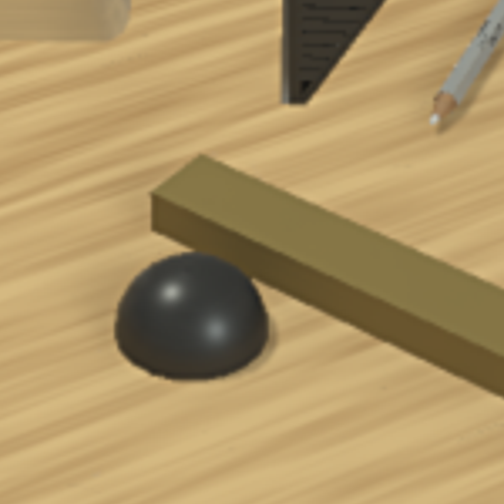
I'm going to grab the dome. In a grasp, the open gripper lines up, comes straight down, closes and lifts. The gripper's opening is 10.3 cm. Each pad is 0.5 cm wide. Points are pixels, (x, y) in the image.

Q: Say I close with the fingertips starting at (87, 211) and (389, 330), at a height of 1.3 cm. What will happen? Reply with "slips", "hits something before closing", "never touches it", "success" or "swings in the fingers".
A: slips
